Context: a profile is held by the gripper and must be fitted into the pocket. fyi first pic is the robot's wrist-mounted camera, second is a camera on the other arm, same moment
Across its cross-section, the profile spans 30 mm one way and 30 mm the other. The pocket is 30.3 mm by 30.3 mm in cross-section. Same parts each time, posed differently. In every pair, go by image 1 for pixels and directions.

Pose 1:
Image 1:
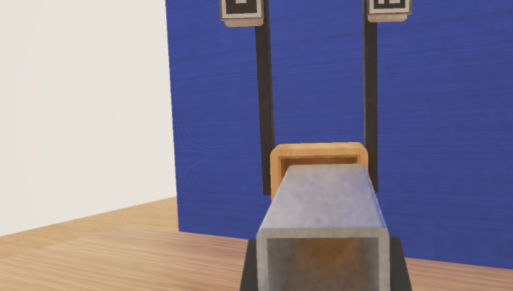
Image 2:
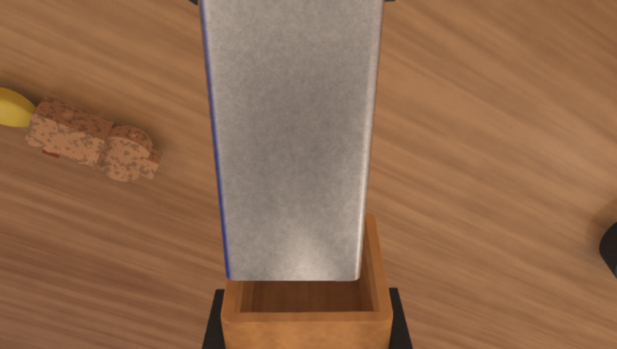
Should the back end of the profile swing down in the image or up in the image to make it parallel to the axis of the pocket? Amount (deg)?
Up, 3 deg

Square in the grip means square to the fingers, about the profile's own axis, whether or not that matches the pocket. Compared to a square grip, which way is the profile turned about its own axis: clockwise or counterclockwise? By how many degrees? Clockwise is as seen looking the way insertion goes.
0 deg

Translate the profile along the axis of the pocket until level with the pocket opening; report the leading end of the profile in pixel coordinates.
[327, 199]

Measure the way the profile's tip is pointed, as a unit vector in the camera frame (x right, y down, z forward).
[0.06, -0.09, 0.99]

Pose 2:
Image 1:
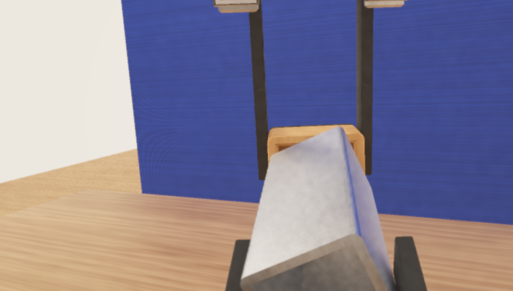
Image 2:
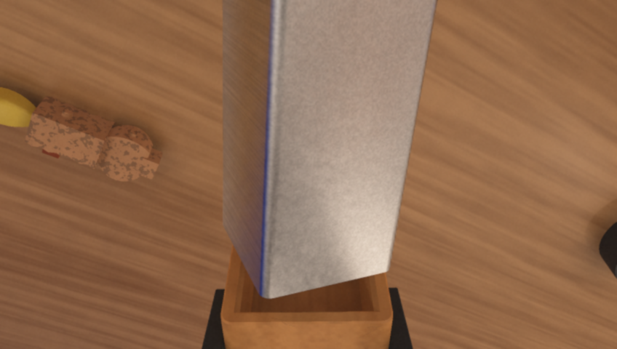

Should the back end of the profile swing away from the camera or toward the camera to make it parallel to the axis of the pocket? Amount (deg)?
Toward, 7 deg

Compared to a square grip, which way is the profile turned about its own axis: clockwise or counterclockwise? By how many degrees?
Counterclockwise, 23 deg

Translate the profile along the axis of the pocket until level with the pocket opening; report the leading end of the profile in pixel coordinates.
[319, 168]

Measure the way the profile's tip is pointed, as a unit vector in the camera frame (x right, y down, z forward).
[0.02, -0.28, 0.96]

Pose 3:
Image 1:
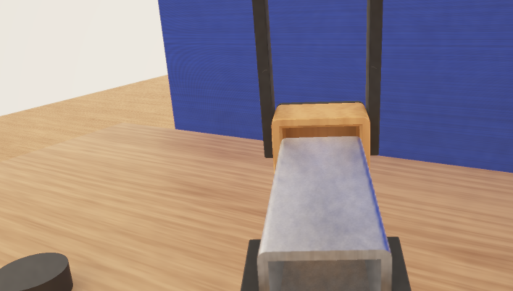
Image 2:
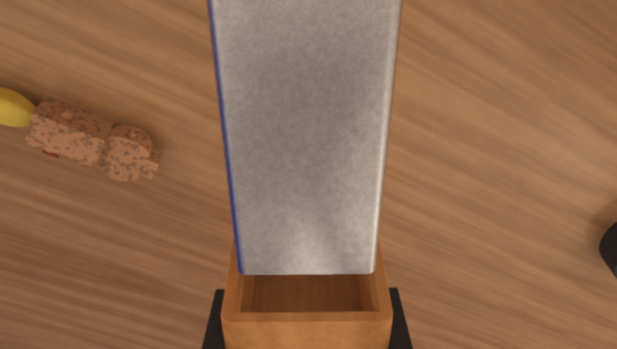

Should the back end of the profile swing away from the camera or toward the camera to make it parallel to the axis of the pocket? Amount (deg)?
0 deg

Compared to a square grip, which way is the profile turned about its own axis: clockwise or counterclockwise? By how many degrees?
0 deg

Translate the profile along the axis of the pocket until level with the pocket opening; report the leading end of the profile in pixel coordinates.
[321, 164]

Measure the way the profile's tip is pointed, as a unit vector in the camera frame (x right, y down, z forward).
[0.02, -0.28, 0.96]
